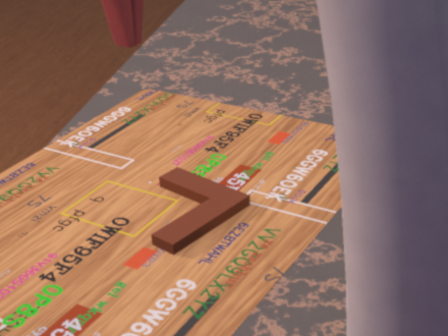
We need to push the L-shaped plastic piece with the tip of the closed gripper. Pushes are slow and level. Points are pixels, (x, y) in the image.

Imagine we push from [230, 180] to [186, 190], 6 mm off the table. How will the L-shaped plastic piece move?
It slides, and turns counterclockwise by about 25° (seen from above).

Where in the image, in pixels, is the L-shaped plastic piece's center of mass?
[198, 205]

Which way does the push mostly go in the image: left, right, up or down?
left
